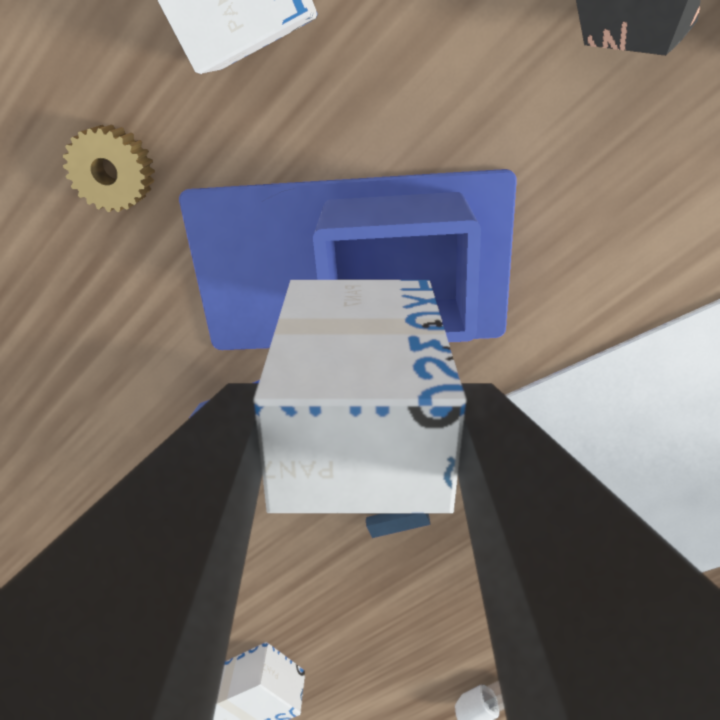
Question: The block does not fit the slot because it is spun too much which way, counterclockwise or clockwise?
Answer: clockwise
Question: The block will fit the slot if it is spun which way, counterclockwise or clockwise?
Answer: counterclockwise
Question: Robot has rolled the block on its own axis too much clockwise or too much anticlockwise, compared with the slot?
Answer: clockwise
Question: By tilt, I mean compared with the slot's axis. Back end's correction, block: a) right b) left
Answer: b
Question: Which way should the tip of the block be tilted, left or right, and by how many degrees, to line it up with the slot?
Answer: Right, 1.8 degrees
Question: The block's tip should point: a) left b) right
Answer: b
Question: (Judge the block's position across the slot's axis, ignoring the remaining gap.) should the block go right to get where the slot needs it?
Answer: yes
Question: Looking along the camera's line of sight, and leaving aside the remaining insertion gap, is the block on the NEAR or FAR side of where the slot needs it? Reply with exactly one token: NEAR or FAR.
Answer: NEAR
